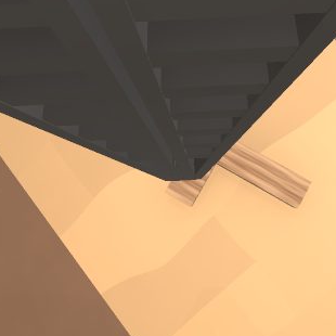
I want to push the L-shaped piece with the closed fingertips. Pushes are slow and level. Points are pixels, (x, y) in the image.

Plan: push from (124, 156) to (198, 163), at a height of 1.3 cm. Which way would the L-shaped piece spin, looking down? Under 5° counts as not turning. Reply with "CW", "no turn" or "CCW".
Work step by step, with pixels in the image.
In the image, it goes mostly right.
The center of mass is at (232, 168).
The push's line passes through the center of mass.
Pushing right, through the center of mass, slides it with almost no turn.
Answer: no turn
